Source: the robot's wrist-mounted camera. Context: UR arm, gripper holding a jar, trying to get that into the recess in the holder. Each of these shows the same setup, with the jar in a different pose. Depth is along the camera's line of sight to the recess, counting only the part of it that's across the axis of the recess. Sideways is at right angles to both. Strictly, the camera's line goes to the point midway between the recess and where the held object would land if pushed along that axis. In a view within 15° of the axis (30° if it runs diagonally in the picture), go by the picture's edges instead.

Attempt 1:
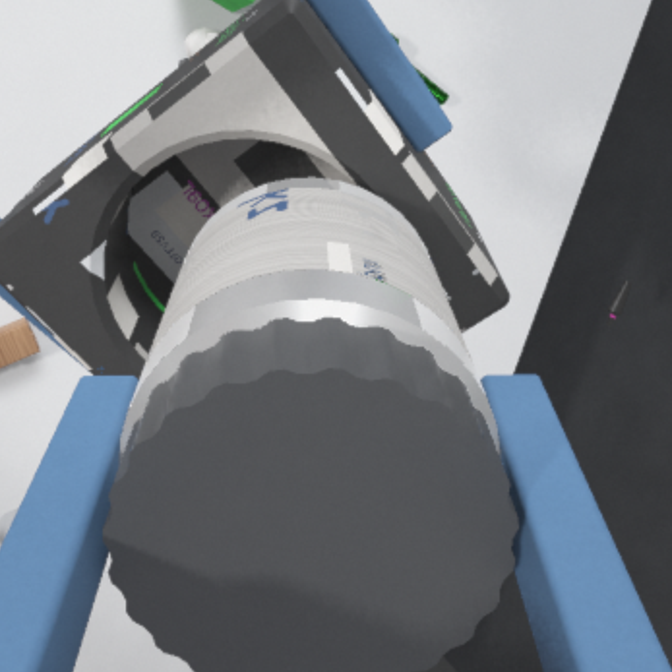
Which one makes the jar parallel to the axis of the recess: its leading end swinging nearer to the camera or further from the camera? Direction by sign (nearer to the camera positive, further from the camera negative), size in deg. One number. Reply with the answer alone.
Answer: +3
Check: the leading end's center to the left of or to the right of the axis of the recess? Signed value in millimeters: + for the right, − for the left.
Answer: +11

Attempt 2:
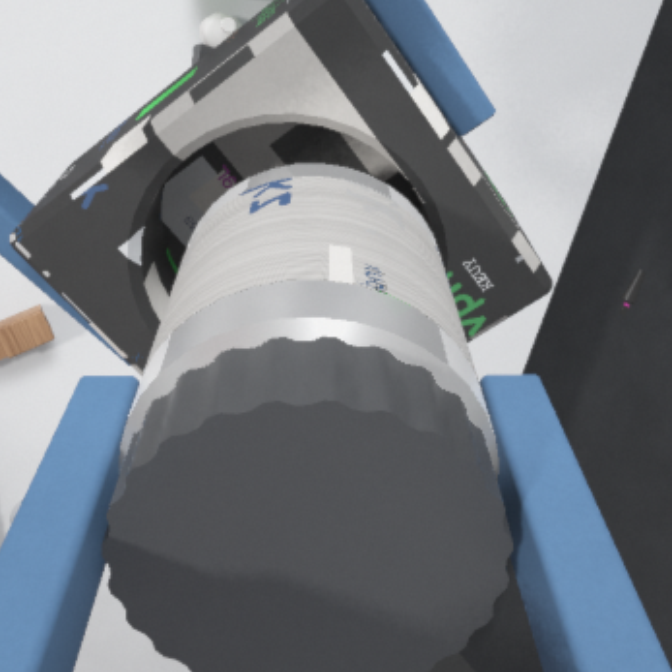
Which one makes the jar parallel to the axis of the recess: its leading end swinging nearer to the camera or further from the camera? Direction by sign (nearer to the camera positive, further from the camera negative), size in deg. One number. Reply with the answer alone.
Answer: -1
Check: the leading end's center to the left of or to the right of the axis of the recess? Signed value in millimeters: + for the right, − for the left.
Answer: +5

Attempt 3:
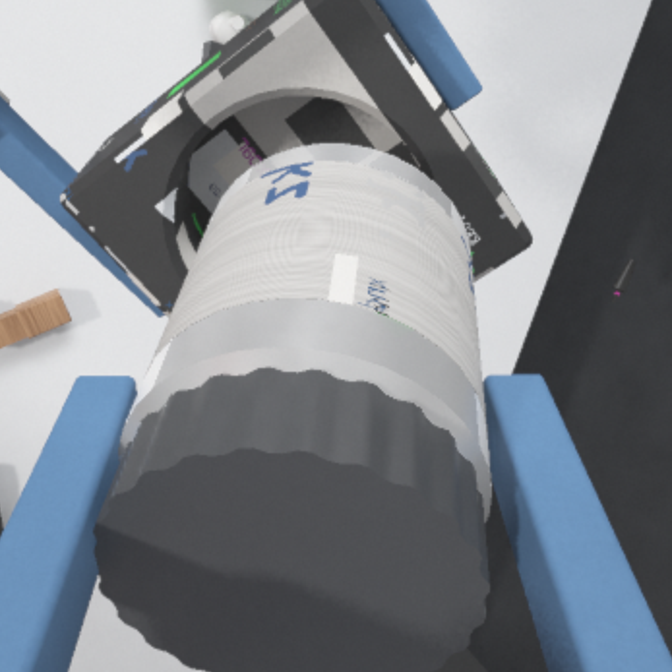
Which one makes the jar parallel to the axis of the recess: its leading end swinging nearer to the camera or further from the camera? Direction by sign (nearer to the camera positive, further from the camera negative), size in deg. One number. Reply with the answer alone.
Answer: -9
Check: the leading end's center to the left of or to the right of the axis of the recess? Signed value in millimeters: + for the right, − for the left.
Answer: +7

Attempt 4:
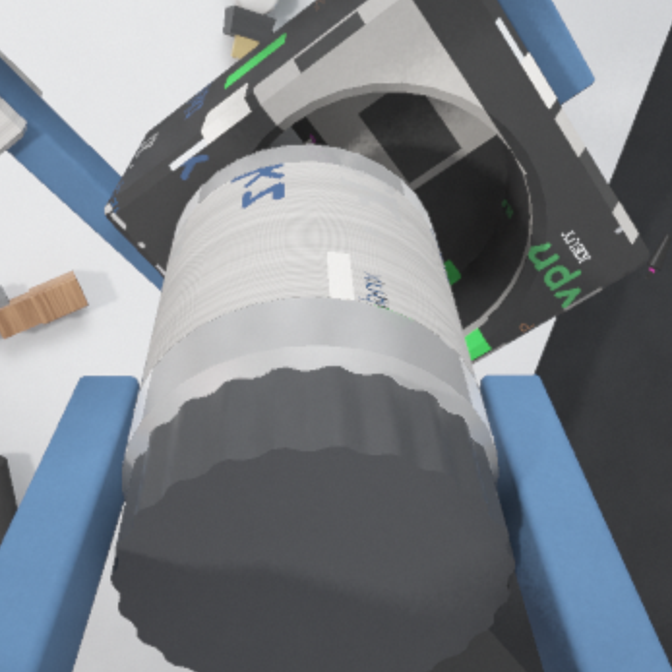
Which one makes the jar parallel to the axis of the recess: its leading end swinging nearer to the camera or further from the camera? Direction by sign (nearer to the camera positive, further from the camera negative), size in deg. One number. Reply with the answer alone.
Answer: -5
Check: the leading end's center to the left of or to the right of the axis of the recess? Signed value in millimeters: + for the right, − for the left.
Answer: -15

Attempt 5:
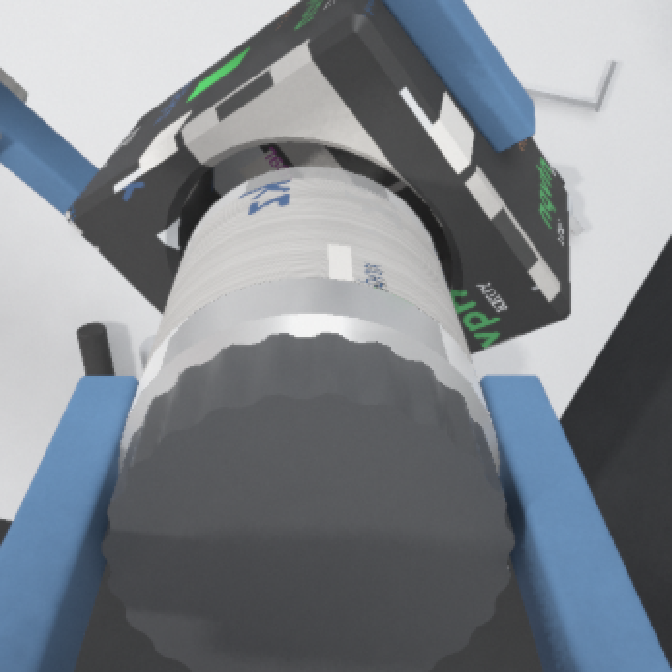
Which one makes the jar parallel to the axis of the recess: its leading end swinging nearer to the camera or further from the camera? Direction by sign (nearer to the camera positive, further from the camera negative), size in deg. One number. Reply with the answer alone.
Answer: +16
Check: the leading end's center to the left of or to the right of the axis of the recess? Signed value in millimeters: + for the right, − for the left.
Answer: +1

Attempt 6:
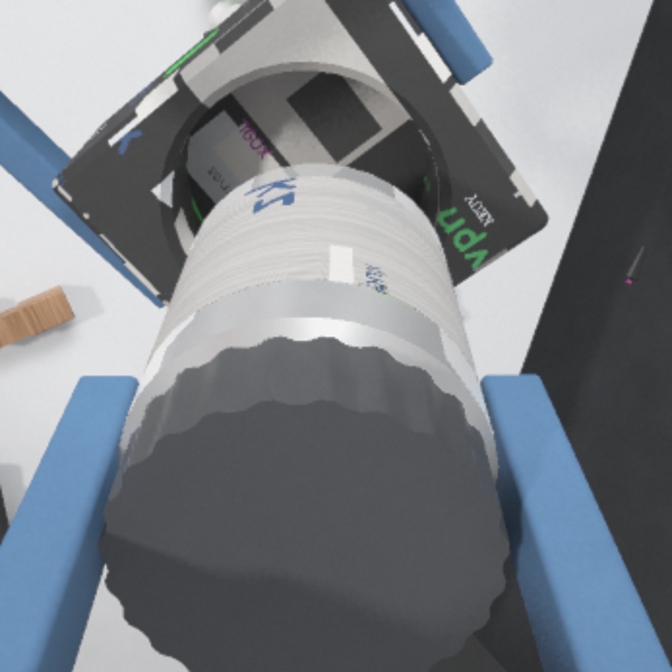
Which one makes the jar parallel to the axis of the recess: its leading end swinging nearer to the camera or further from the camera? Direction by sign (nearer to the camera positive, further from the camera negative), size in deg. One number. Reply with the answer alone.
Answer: -1
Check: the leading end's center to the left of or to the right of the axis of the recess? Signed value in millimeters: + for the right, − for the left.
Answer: +2

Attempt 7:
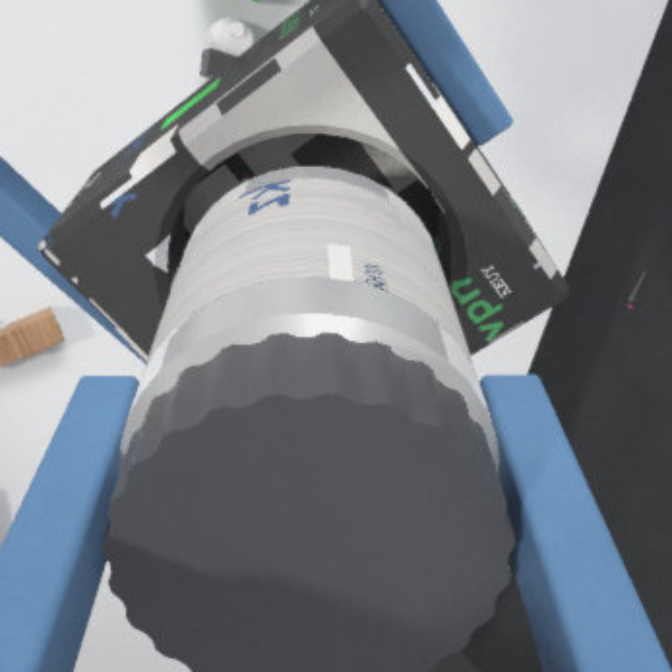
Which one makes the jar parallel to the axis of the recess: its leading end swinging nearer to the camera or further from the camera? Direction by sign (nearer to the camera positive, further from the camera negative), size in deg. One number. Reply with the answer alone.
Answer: 0
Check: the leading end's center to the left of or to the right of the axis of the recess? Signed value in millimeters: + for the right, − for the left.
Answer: 0

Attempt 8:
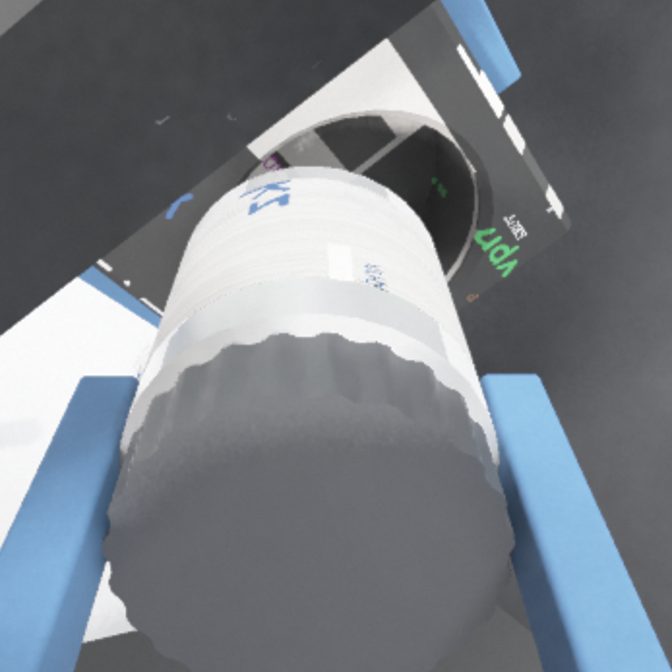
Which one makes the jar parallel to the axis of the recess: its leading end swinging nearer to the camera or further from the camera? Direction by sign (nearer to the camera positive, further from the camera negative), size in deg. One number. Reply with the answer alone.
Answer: +18
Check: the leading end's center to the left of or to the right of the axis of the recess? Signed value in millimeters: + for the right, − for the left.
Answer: -11
